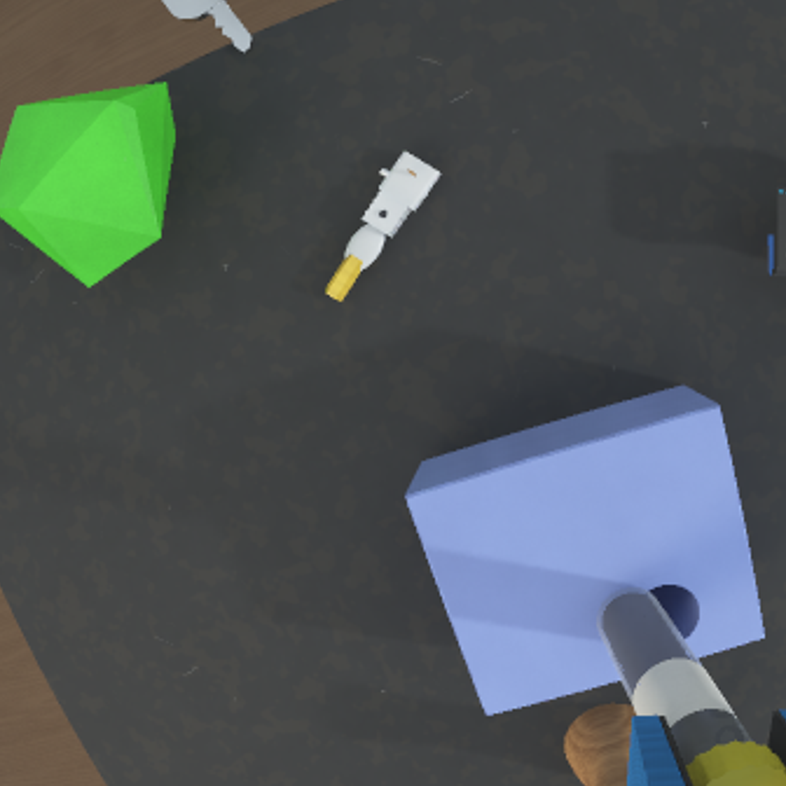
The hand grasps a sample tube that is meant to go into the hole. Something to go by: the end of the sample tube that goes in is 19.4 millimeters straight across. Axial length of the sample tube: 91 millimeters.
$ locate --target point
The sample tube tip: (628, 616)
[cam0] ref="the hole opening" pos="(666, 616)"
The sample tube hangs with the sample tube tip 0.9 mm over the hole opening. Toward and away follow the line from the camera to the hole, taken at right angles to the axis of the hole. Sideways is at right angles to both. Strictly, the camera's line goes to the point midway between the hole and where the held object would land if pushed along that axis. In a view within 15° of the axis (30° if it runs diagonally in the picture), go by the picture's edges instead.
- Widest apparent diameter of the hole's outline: 68 px
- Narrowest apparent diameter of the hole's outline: 60 px
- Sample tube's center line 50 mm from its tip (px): (678, 705)
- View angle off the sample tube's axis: 29°
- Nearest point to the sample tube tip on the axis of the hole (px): (667, 617)
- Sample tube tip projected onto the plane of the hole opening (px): (627, 615)

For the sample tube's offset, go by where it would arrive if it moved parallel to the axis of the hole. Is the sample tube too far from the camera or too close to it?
Too close to the camera, by 5.3 mm.

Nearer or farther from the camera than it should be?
nearer

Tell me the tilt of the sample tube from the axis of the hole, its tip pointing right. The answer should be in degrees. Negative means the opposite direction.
-5

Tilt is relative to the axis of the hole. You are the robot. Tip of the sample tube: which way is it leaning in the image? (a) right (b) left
b
